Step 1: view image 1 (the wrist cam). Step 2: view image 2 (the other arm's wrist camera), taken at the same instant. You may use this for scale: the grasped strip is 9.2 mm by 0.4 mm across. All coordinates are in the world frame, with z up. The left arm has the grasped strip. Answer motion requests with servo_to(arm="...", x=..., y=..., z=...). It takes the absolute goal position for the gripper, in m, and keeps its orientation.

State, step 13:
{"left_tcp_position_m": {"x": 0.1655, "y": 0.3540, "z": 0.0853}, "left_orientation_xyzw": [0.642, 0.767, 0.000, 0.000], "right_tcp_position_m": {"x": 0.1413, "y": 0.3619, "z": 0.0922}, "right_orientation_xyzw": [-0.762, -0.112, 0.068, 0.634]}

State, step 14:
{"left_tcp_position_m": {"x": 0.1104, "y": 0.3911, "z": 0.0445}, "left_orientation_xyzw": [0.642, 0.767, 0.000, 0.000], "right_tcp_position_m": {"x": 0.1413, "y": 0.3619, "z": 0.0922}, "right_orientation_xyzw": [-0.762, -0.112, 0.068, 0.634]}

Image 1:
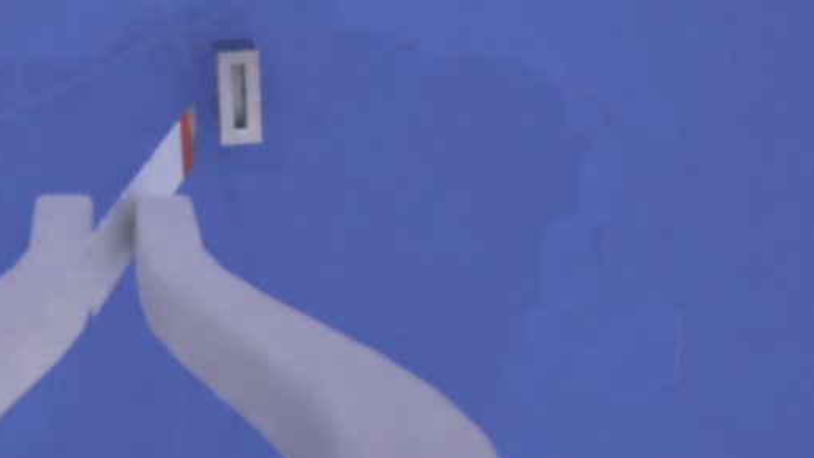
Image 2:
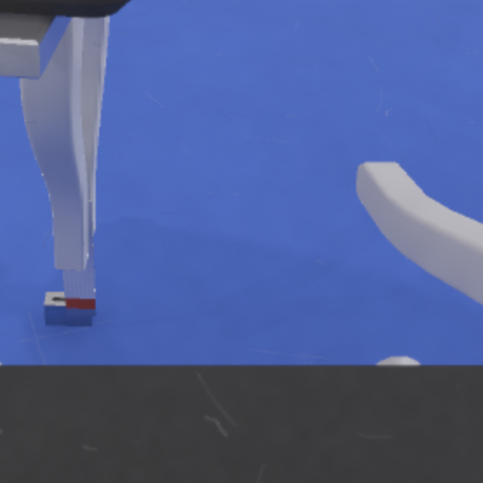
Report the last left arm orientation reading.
[0.642, 0.767, 0.000, 0.000]
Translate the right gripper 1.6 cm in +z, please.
servo_to(arm="right", x=0.1413, y=0.3619, z=0.1082)
